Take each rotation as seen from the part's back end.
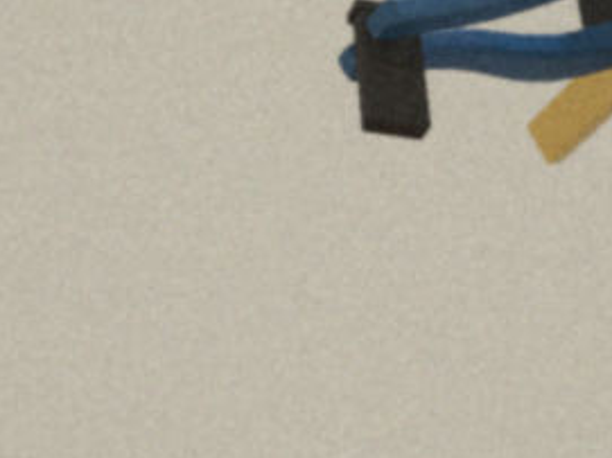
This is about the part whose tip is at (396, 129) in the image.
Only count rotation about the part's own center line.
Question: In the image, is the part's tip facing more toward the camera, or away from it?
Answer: Toward
